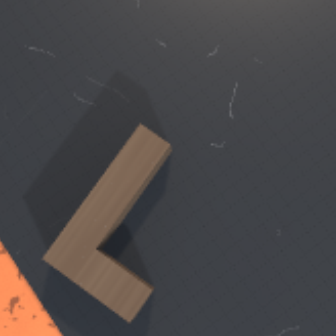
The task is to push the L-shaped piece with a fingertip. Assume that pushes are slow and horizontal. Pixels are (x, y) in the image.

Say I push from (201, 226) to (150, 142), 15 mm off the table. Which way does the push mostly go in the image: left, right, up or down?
up

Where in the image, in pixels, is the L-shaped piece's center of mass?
(111, 226)

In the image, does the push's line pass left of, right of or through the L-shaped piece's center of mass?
Right of it

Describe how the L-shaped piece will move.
It slides, and turns counterclockwise by about 15° (seen from above).
